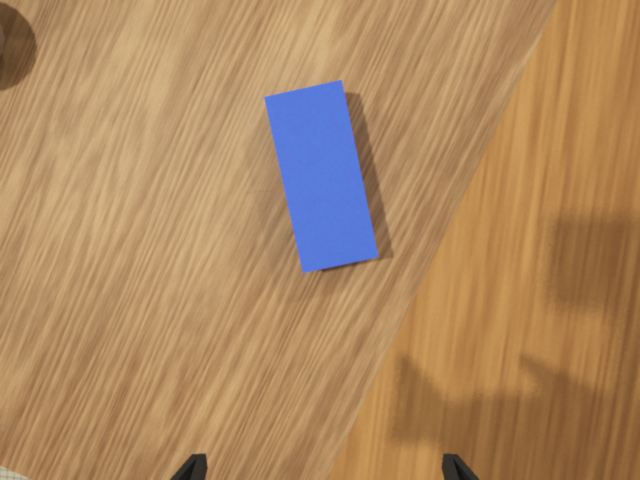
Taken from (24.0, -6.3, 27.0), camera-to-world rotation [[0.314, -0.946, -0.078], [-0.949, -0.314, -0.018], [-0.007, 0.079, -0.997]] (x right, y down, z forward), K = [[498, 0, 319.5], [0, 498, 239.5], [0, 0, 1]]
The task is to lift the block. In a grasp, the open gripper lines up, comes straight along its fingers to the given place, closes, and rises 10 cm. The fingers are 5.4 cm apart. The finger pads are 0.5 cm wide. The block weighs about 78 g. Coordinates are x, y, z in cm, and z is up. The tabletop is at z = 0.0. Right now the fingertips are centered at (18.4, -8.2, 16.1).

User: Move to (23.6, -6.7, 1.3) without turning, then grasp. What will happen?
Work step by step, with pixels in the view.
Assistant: Open fingertips: (275, 210) and (380, 209)
Their height above the table: 1.3 cm
Way in: clear.
The fingers overlap it by 1.4 cm from their tips.
Width at the pads: 4.0 cm
Once gripped, the pads press on it about 10° from head-on.
Weight: about 78 g
Center of mass: (321, 179)
The pads can hold that.
Answer: It's held firmly, and lifts cleanly.

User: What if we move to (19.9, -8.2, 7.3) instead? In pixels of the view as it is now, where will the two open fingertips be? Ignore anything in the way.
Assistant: (269, 312) and (403, 312)
